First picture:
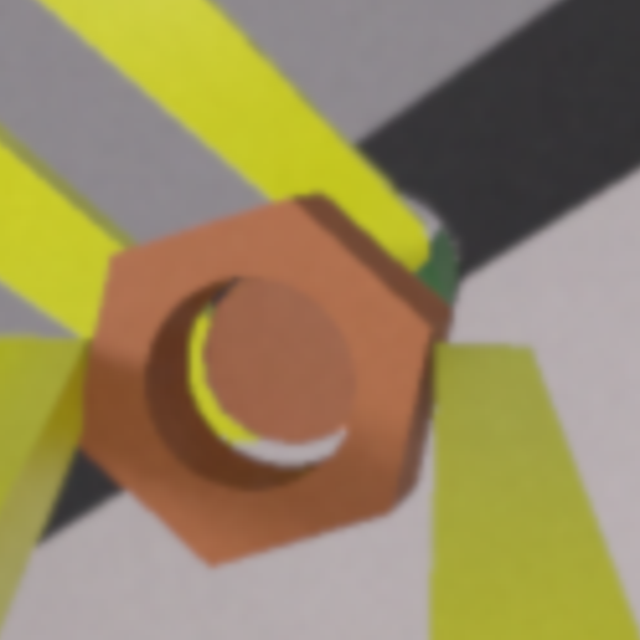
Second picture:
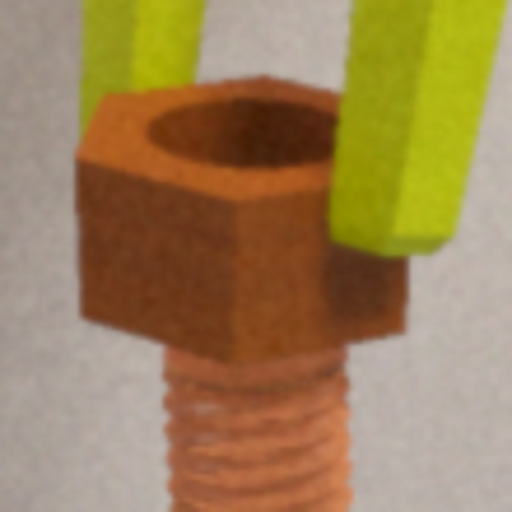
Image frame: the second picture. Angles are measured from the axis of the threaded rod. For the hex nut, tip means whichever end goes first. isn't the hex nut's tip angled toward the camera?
no

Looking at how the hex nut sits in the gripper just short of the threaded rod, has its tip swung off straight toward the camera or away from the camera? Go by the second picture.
Its tip has swung 5° away from the camera.

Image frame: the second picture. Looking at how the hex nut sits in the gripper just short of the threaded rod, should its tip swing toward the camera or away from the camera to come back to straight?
Its tip should swing 5° toward the camera.

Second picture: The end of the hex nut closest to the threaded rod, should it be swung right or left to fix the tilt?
It should be swung right.

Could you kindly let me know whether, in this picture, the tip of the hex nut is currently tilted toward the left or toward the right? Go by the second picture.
The tip is tilted toward the left.

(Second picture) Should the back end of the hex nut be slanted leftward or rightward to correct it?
It should be slanted leftward.
